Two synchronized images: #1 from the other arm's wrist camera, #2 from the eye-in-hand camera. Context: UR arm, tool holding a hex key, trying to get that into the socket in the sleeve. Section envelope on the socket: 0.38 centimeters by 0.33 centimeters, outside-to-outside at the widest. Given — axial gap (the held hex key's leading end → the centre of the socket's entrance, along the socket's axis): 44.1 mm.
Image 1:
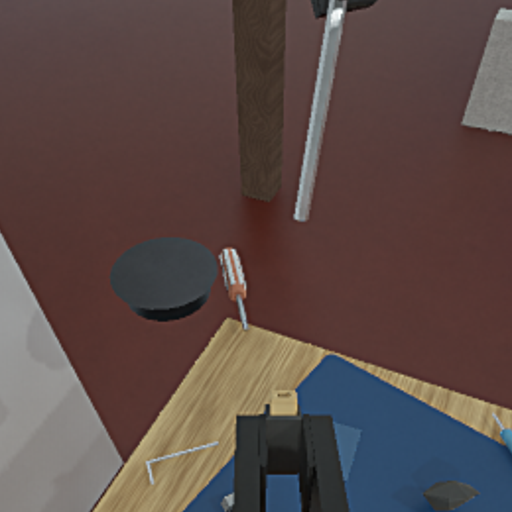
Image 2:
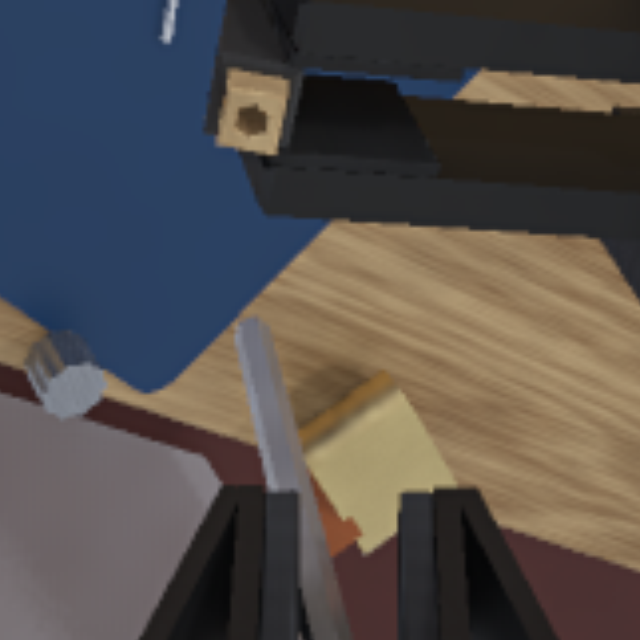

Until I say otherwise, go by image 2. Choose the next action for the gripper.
Tilt the hex key's back end 9 deg left and 6 deg farther from the camera, pivoting on its tip. Roll it 2 deg counterclockwise, as seen from its back end. Shift the hex key 2.0 mm left and 2.1 mm farther from the camera. Then slide it straight in.

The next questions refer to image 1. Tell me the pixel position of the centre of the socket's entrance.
[283, 394]

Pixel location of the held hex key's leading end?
[300, 220]

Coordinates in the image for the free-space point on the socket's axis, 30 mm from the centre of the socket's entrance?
[287, 282]

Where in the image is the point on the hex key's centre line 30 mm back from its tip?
[329, 50]

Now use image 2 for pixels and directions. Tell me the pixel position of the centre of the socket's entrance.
[251, 122]

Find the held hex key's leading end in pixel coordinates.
[251, 331]

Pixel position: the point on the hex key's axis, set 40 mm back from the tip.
[320, 612]

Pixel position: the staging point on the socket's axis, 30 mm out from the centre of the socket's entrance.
[235, 265]

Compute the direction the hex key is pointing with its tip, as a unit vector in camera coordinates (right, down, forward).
[-0.13, -0.27, 0.95]

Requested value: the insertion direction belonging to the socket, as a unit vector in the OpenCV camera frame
[0.03, -0.36, 0.93]

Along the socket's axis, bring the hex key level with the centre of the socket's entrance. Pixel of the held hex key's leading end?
[271, 106]

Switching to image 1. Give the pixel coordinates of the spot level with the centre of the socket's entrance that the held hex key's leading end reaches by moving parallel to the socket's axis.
[292, 397]

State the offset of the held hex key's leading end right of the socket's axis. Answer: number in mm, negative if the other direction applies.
2.4

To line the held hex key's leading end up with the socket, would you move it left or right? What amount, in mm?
left, 2.4 mm
